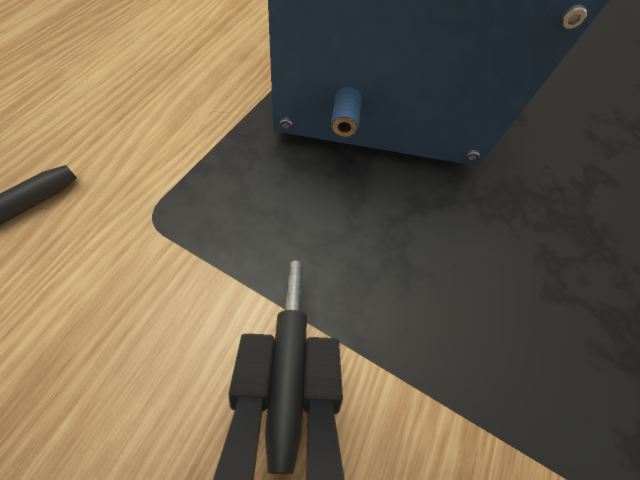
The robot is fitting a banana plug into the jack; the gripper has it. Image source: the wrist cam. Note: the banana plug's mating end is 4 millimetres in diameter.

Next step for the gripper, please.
Tilt the banana plug's back end 6 deg left and 12 deg farther from the camera, pivoting on its tip. Shift the banana plug 8.1 mm right and 15.3 mm closer to the camera. Then push it straight in.
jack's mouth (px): (344, 127)
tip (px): (296, 262)
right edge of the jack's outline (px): (351, 128)
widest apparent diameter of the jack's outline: 14 px
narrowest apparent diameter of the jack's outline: 11 px
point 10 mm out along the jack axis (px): (341, 150)
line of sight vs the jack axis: 43 deg
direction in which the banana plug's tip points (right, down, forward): [0.02, -0.77, 0.64]
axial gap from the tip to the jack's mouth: 43.9 mm
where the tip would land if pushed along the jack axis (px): (316, 155)
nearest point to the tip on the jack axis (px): (328, 245)
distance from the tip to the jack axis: 17.3 mm
